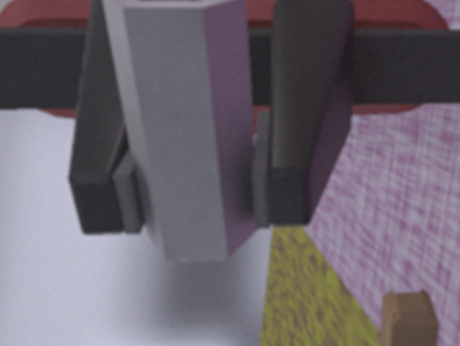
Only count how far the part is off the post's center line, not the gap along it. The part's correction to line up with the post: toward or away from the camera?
Toward
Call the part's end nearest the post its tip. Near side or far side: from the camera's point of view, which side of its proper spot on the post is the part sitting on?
Far side
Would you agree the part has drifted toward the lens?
No
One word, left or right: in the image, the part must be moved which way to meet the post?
right
